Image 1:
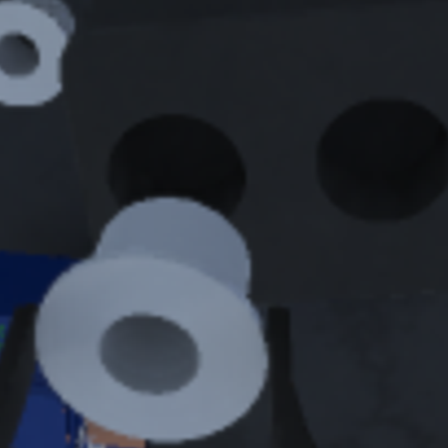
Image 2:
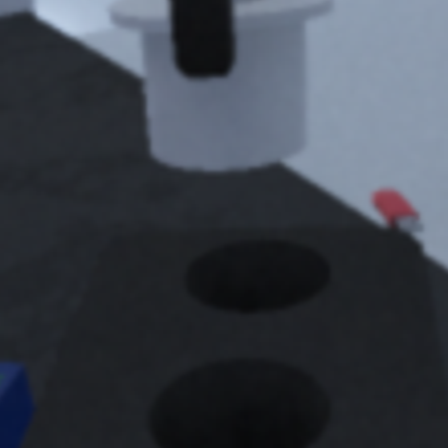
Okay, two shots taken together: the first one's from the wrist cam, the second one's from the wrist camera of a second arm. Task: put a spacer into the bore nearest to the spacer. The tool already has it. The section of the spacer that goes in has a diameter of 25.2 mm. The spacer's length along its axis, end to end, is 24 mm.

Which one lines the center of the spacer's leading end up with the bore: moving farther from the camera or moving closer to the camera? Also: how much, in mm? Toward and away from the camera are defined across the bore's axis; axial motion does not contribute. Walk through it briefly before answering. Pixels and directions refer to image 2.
Image 2: leading end at (229, 142), bore at (256, 273)
Image 1: leading end at (173, 264), bore at (176, 177)
Let g be the gap along the axis, d the offset away from image 2's camera, and s the offset to the right in image 2
s ≈ -2.9 mm
In image 2 it looks 21.2 mm out along the axis: 0.87 g + 0.49 d + 0.01 s = 21.2
In image 1 it looks 2.4 mm across the axis (right is positive): -0.91 d - 0.41 s = 2.4
Solving: g = 25.2 mm, d = -1.3 mm
Answer: 1.3 mm farther
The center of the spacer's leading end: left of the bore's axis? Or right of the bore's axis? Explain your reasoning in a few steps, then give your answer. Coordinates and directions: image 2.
Leading end at (229, 142), bore at (256, 273)
Gap along the axis ≈ 25.1 mm
Pushed straight in, it lands at (240, 278)
Its miss has a component of 16.9 px left
Scale that way ≈ 5.8 px/mm
Offset = 16.9 / 5.8 = 2.9 mm
Answer: left
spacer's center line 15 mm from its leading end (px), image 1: (158, 319)
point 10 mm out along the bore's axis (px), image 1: (170, 204)
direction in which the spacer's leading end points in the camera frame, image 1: [0.11, -0.49, 0.87]
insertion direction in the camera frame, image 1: [0.06, -0.49, 0.87]
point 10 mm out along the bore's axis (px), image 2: (253, 221)
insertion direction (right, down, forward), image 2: [0.02, 0.81, 0.58]
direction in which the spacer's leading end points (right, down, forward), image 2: [0.02, 0.84, 0.54]
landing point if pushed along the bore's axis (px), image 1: (186, 189)
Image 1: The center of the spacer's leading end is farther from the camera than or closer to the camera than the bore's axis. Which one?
farther
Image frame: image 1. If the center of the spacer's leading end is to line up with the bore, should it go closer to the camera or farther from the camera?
closer
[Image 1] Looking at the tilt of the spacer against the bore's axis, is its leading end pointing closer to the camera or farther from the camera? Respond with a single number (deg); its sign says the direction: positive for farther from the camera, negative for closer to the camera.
-1
